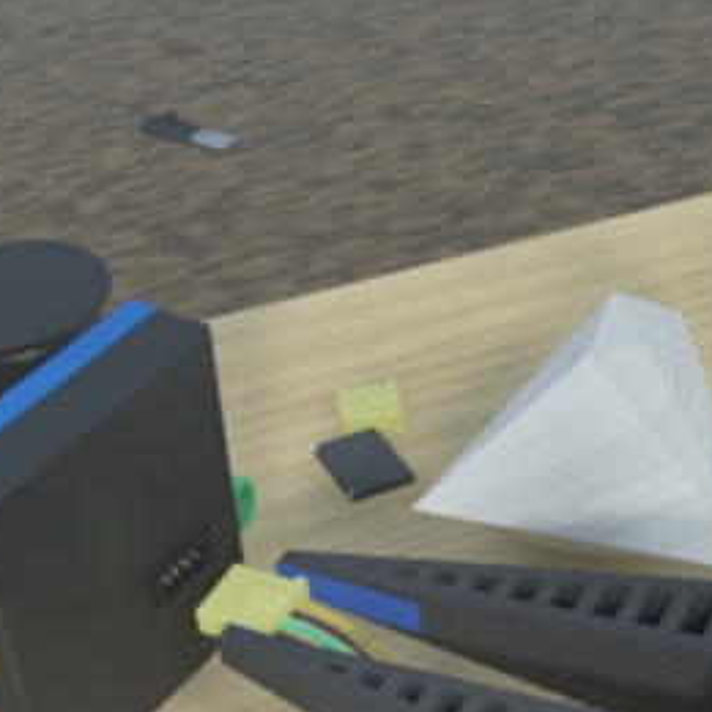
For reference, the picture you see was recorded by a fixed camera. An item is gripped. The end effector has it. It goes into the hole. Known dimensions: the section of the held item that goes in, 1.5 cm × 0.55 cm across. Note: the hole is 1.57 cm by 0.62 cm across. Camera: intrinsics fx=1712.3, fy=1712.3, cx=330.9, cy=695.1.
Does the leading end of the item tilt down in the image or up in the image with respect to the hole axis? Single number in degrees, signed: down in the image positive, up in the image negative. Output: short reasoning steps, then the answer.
Leading end at (218,596)
10 mm back along its center line: (262,610)
If it were straight, that would be at (259,612)
The difference has a component of 3.3 px up in the image
At about 5.19 px/mm, that's 3.3 / 5.19 = 0.6 mm
Its tail end leans asin(0.6 / 10) = 3° that way, so its leading end points down in the image
Answer: 3

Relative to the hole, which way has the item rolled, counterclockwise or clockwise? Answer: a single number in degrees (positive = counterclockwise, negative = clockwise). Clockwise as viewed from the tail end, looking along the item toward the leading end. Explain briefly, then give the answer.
Across its leading end, its midline runs from (198,621) to (237,572)
Matched to the hole, that would run from (197,619) to (237,574)
So it's rolled about 3° counterclockwise
Answer: 3

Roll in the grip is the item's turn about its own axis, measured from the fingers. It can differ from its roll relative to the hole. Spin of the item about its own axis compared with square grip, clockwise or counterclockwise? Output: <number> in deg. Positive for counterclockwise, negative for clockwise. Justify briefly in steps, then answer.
Across its leading end, its midline runs from (198,621) to (237,572)
Square in the fingers, that would run from (198,622) to (237,572)
So it's rolled about 2° clockwise
Answer: -2
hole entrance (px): (188,570)
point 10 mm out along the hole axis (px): (228,585)
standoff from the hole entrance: 8.9 mm
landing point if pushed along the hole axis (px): (182,583)
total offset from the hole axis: 2.8 mm
